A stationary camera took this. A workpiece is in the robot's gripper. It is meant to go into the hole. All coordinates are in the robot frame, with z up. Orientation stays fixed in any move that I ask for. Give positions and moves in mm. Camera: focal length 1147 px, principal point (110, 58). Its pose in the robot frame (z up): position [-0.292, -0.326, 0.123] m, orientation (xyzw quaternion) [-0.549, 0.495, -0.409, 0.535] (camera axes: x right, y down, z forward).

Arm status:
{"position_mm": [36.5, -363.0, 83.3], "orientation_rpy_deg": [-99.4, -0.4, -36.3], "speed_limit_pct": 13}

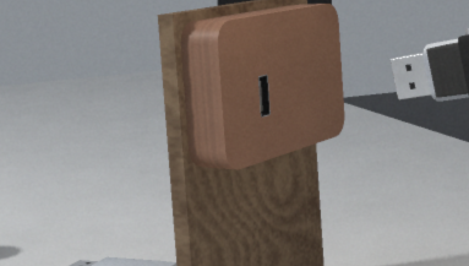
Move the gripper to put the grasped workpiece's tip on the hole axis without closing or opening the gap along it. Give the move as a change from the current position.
[-4.3, 2.6, -5.3]
